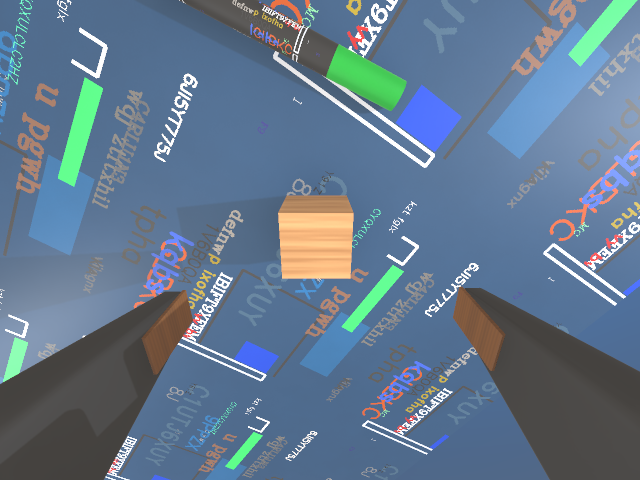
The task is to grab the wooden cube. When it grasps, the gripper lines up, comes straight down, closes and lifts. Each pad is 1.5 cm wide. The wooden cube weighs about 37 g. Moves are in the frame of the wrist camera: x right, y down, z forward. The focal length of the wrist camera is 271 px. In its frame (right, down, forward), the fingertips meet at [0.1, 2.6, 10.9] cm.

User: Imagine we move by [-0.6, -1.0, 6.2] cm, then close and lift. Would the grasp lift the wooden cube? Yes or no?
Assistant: Yes
